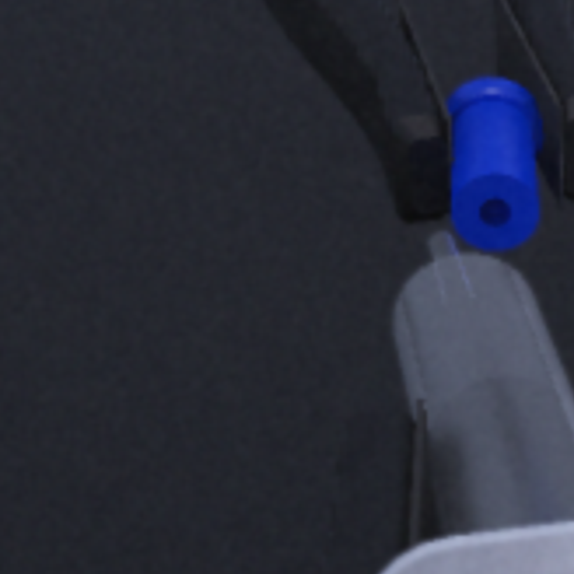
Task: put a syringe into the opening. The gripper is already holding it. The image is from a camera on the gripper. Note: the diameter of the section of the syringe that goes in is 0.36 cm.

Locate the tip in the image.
(440, 242)
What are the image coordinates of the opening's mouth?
(495, 212)
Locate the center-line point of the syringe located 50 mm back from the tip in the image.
(501, 434)
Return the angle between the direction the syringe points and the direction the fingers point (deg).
11°
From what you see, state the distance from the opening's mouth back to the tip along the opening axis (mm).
2.9 mm
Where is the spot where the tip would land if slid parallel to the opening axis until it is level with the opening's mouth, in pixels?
(441, 230)
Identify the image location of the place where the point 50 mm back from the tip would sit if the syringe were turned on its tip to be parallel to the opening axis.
(440, 488)
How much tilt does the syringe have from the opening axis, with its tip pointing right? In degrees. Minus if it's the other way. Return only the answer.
-7
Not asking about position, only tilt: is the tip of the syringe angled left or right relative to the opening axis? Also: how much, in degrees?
Left, 7°
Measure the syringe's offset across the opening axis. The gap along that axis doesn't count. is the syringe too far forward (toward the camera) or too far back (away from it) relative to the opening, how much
too far back, 2.4 mm
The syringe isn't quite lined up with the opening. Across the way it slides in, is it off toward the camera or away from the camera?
away
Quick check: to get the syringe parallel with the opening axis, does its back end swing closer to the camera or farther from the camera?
Farther
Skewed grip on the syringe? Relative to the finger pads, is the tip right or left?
Left
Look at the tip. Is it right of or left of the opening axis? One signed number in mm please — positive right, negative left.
-6.6
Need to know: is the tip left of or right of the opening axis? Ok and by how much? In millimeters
Left, 6.6 mm
